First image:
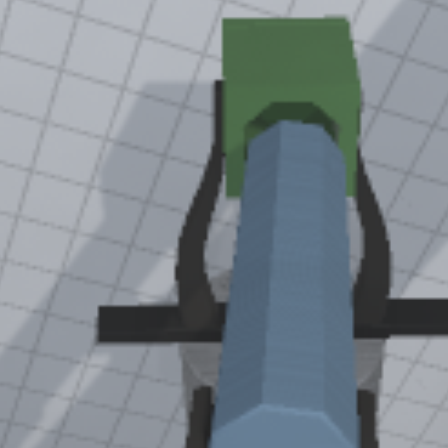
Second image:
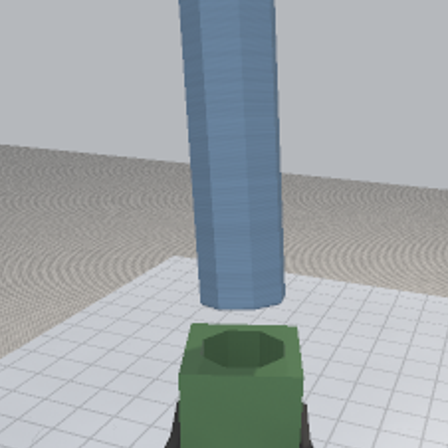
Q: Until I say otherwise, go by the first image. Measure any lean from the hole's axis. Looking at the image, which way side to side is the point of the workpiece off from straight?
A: Right
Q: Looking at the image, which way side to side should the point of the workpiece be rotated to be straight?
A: Left
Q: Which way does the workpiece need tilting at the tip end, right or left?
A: Left
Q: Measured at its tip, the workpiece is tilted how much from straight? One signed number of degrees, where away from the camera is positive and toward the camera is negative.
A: +10°
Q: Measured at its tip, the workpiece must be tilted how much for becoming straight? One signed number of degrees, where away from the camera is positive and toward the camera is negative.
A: -10°
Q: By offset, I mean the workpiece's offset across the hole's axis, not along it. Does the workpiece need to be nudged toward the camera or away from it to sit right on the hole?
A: Away from it
